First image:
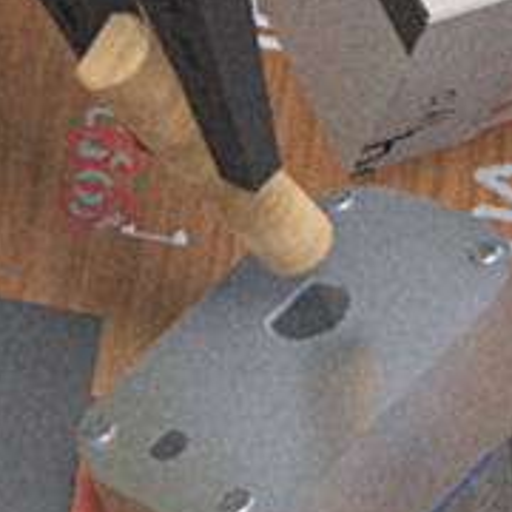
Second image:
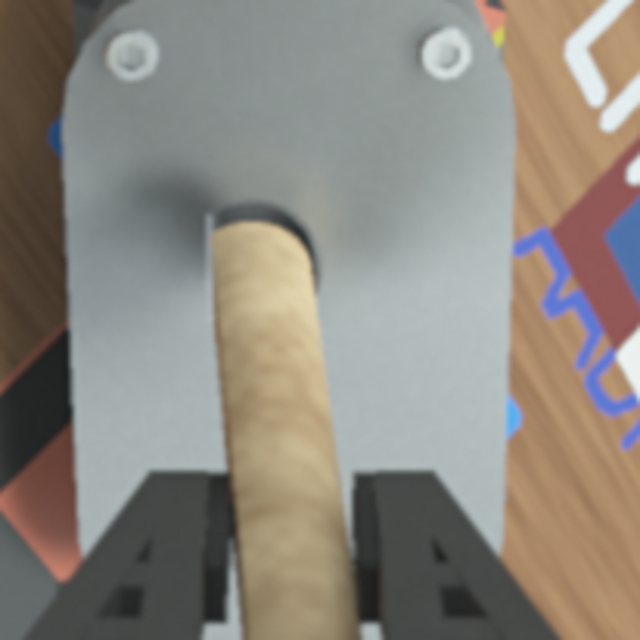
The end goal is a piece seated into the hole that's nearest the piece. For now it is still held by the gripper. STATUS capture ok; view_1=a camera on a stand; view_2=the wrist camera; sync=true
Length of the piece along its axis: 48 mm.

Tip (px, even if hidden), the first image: [298, 243]
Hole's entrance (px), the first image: [306, 308]
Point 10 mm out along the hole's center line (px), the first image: [284, 249]
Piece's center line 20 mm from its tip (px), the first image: [224, 167]
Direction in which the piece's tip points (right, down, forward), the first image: [0.56, 0.45, 0.69]
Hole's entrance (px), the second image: [251, 266]
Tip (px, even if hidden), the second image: [247, 268]
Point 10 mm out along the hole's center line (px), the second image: [249, 304]
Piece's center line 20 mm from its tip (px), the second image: [266, 442]
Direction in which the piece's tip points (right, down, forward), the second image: [-0.08, -0.67, 0.74]
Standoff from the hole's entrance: 8.8 mm
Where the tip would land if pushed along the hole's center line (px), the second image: [249, 236]
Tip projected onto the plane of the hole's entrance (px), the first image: [318, 295]
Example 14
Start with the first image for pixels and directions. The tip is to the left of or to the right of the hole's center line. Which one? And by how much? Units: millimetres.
1.9 mm right
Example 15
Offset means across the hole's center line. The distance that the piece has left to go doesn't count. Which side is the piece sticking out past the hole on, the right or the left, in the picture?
right
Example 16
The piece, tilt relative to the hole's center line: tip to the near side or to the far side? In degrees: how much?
15° to the far side
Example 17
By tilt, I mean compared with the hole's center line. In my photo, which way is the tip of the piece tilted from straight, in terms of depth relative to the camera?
Away from the camera
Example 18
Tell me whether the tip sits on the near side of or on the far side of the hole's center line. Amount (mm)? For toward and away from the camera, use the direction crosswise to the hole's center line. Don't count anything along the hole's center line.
1.5 mm to the far side
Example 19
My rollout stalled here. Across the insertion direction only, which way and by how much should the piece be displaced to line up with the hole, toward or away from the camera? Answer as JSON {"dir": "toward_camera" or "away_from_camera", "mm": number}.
{"dir": "toward_camera", "mm": 1.5}
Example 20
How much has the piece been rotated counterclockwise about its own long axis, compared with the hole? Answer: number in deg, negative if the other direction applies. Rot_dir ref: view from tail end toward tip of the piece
0
